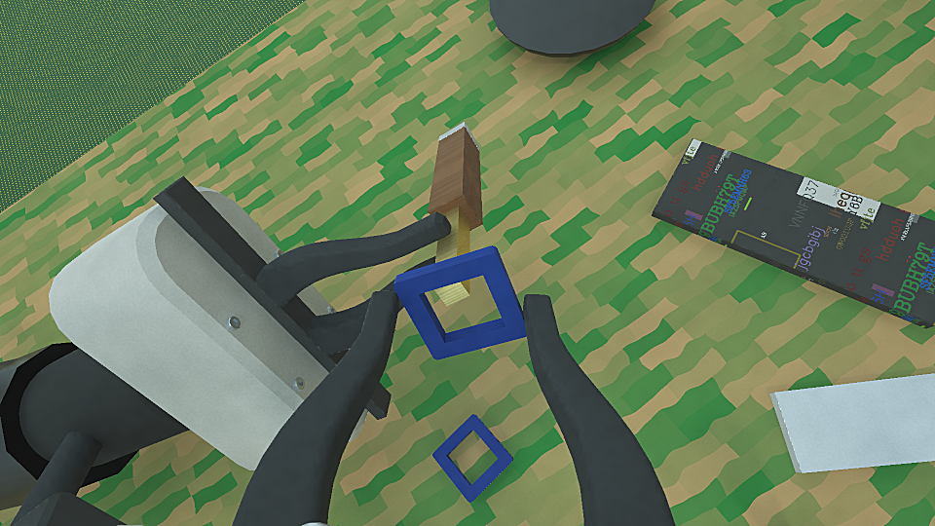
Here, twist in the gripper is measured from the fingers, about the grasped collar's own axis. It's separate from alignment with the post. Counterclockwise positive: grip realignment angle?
-22°
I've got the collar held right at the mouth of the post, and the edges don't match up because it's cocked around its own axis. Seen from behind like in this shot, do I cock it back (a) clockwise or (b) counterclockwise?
b
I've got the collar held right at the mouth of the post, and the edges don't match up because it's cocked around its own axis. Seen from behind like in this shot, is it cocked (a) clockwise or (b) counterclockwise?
a
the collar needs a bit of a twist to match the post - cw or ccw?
ccw
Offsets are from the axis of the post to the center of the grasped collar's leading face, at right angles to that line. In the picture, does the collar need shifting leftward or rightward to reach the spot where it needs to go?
It needs shifting leftward.
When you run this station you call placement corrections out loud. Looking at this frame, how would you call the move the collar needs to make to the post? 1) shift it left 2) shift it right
1
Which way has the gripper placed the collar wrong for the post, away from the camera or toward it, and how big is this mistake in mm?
Away from the camera, 2 mm.
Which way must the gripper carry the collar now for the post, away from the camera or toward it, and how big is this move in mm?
Toward the camera, 2 mm.
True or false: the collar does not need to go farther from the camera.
True
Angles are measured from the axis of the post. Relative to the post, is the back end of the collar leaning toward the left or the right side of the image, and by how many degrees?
Toward the left side, 2 degrees
